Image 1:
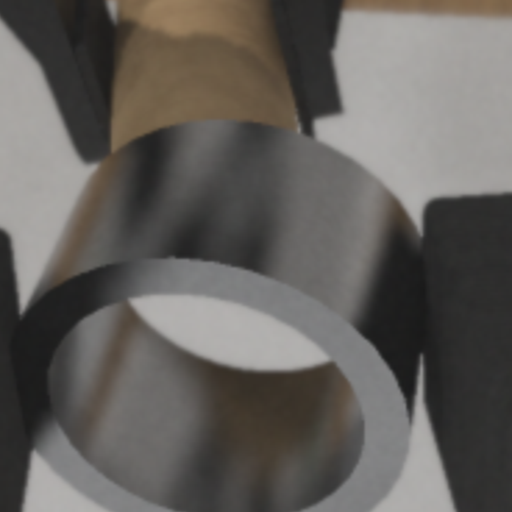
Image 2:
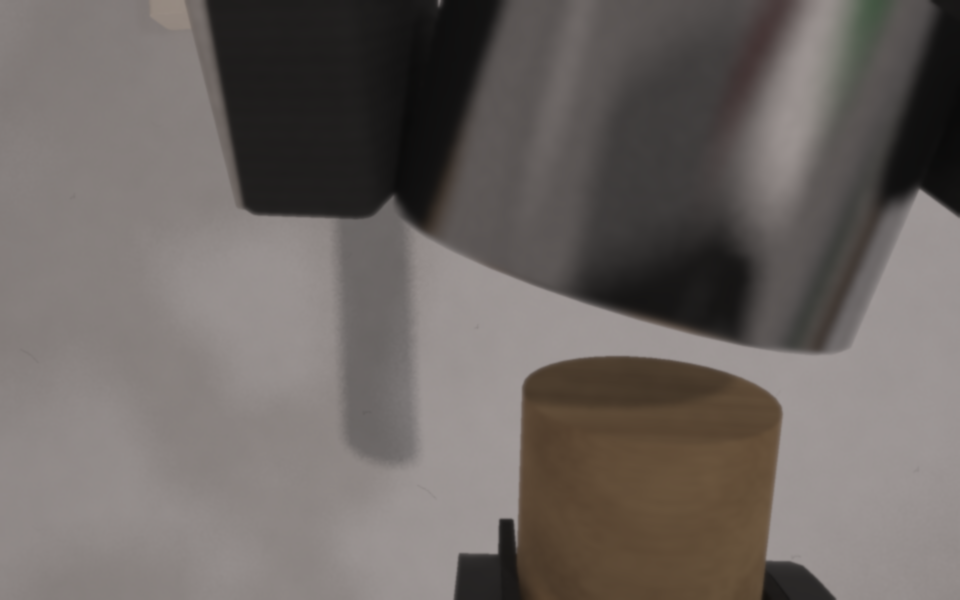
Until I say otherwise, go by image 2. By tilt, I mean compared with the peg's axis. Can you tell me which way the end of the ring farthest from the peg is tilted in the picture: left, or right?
Right

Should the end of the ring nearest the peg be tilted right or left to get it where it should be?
right

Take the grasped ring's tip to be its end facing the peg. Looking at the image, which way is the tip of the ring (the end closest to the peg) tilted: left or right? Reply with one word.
left

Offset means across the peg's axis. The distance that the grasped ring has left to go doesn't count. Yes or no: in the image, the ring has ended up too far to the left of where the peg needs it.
Yes

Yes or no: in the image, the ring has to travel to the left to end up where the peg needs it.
No

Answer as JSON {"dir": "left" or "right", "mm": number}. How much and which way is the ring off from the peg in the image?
{"dir": "left", "mm": 3.6}
